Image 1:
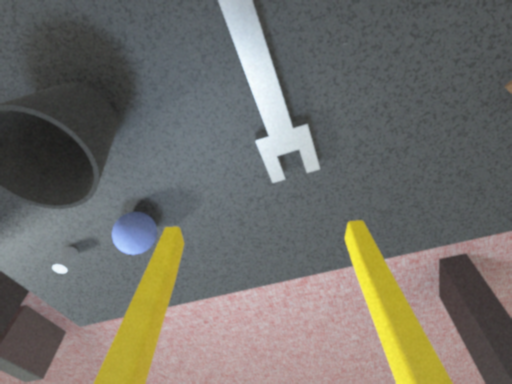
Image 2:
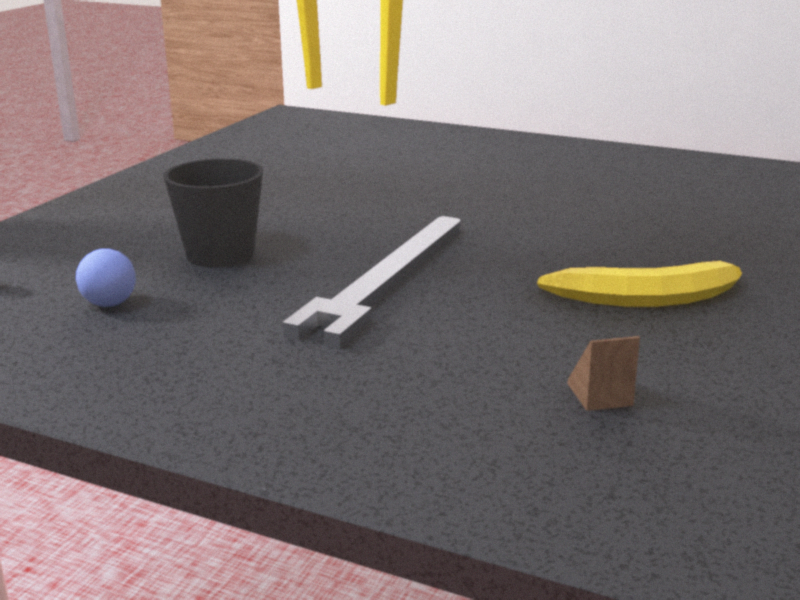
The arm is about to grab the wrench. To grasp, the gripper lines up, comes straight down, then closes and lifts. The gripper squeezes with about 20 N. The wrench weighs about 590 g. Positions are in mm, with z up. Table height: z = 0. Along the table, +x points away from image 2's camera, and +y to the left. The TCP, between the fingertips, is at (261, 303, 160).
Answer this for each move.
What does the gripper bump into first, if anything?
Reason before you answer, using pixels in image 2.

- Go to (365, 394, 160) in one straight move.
Path of the gripper's tip: (350, 95) to (244, 66)
Height above the table: 160 mm to 160 mm
Nothing is in the way.
Answer: Nothing
